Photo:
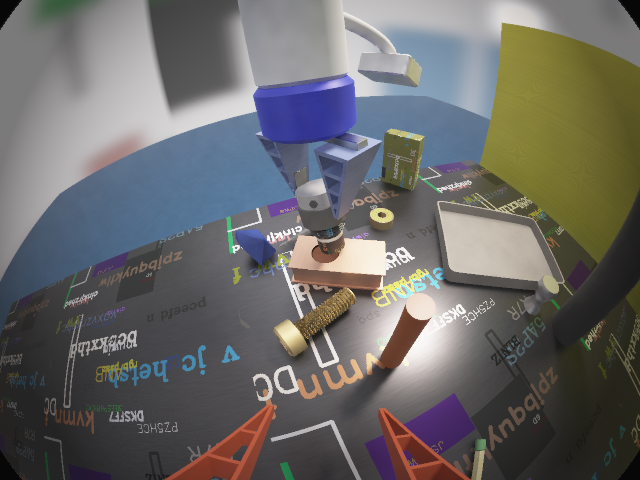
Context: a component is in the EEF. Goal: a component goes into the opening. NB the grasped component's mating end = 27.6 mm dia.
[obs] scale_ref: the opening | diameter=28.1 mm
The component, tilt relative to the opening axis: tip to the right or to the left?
Right
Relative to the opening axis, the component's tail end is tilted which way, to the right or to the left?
Left
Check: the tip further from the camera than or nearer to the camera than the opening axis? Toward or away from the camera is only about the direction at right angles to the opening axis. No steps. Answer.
Further
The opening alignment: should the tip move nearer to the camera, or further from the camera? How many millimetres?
5.0 mm nearer
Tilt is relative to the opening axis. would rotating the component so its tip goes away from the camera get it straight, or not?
yes
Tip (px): (332, 246)
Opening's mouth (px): (325, 252)
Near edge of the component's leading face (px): (332, 254)
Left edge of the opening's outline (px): (312, 253)
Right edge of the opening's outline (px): (338, 251)
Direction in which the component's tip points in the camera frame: [0.24, 0.80, 0.55]
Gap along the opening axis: 3.2 mm
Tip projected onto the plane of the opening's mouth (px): (332, 248)
